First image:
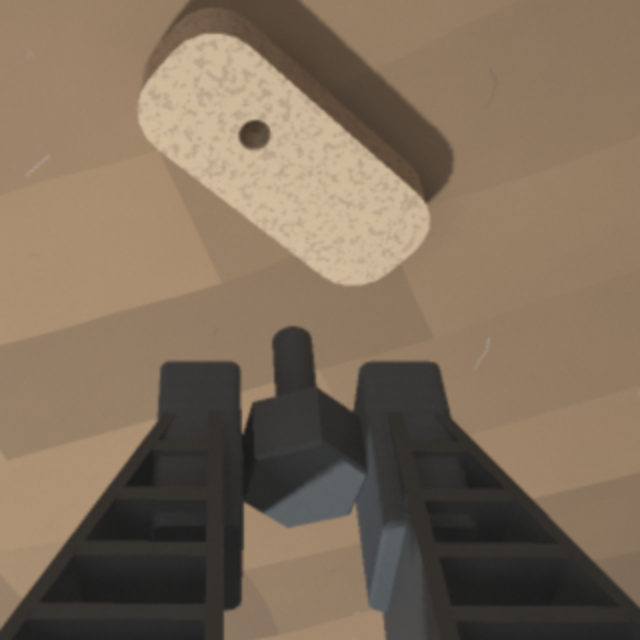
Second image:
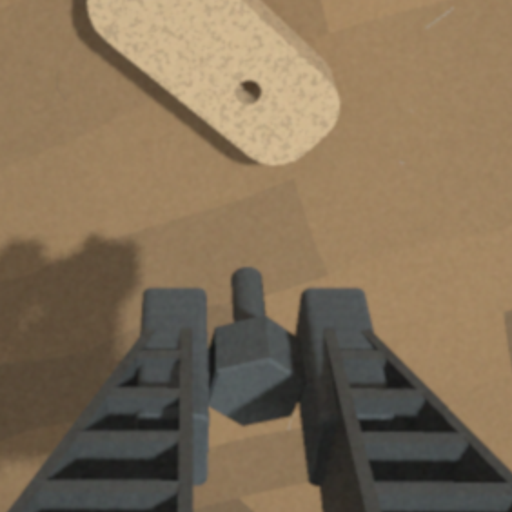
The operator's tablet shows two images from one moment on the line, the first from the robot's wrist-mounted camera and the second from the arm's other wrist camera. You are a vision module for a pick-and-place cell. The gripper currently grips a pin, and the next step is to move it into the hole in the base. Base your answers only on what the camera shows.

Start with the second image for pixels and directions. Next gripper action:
Shift the pin 4.1 mm to the right and 2.3 mm nearer to the camera. Then push it straight in.
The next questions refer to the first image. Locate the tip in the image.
(292, 341)
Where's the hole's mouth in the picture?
(255, 135)
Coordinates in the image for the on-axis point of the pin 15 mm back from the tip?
(297, 411)
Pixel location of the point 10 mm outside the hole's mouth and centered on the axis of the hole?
(256, 161)
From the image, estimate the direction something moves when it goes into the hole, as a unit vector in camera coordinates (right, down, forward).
[0.01, -0.71, 0.70]
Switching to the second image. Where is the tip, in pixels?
(246, 278)
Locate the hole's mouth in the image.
(248, 93)
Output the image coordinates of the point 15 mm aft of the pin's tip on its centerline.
(250, 333)
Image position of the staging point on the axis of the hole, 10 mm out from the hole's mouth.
(250, 113)
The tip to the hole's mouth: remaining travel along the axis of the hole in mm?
67.7 mm
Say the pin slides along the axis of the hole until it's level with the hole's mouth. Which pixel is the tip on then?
(232, 103)
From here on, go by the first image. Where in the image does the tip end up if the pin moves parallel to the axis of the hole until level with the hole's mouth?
(274, 122)
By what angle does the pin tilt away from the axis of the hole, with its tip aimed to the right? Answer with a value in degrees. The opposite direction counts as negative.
0
